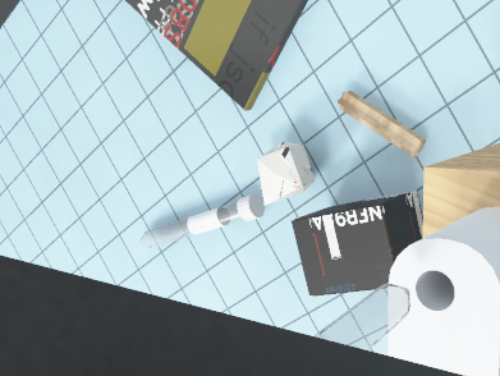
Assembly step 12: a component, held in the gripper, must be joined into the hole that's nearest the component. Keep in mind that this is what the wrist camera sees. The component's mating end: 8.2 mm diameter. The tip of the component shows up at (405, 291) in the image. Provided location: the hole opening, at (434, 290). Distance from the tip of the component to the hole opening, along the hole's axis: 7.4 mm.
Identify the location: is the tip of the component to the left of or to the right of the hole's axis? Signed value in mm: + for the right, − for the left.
-3.6
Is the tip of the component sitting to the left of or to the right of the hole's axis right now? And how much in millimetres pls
3.6 mm left
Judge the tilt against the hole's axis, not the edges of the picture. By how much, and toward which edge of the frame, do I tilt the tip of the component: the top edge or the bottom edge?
1.6° toward the bottom edge
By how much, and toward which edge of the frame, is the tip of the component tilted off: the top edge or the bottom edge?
1.6° toward the top edge
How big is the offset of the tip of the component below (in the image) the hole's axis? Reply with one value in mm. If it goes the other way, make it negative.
-1.3
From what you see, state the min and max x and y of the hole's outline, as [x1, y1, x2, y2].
[415, 270, 454, 311]
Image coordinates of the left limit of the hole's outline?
(415, 287)
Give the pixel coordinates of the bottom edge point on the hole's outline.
(434, 310)
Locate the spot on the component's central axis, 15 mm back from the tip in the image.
(375, 315)
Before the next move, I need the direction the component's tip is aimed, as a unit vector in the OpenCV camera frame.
[0.45, -0.30, 0.84]
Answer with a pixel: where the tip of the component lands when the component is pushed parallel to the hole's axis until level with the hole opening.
(419, 282)
